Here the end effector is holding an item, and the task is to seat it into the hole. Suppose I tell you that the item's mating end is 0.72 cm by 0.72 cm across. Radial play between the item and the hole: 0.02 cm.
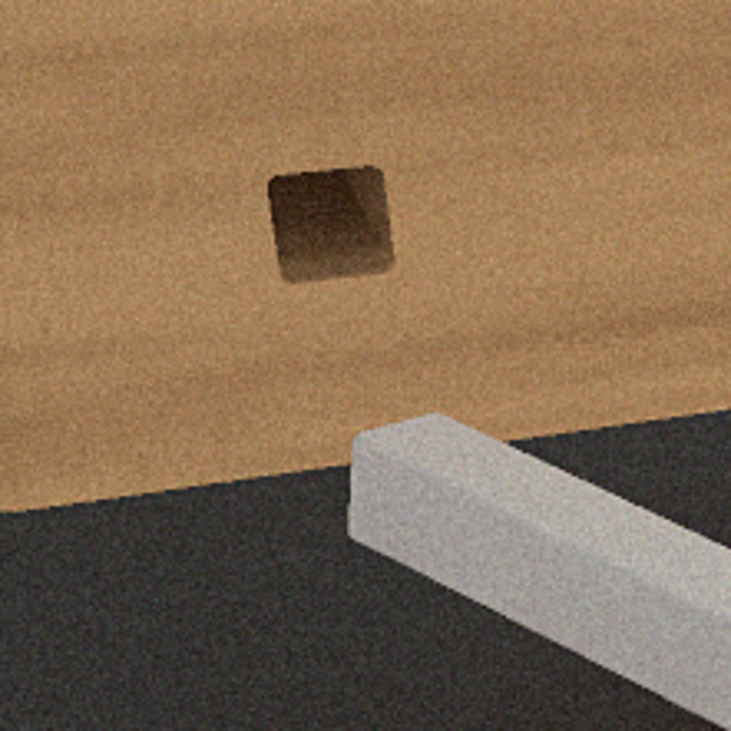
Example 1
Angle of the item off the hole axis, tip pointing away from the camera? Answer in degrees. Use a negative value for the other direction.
-19.6

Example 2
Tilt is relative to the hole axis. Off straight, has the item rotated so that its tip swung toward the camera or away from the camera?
Toward the camera
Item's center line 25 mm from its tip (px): (688, 618)
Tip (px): (396, 475)
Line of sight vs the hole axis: 15.3°

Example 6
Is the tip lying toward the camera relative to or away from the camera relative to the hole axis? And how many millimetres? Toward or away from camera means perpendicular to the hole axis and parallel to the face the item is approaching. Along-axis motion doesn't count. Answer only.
Away, 11.1 mm

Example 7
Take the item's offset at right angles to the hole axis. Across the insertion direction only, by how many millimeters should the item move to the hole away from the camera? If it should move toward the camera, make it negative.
-11.1 mm
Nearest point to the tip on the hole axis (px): (369, 300)

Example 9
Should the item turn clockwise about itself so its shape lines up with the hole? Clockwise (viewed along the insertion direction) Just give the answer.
No

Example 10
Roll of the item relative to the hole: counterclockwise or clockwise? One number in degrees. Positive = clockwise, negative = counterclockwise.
7.4
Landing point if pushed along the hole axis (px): (358, 387)
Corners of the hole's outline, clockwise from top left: (265, 176), (382, 164), (396, 272), (281, 285)
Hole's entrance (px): (332, 225)

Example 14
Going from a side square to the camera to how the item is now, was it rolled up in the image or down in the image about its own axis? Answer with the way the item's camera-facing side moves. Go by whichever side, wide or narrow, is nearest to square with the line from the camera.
Down
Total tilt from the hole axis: 33.7°
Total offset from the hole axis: 11.5 mm
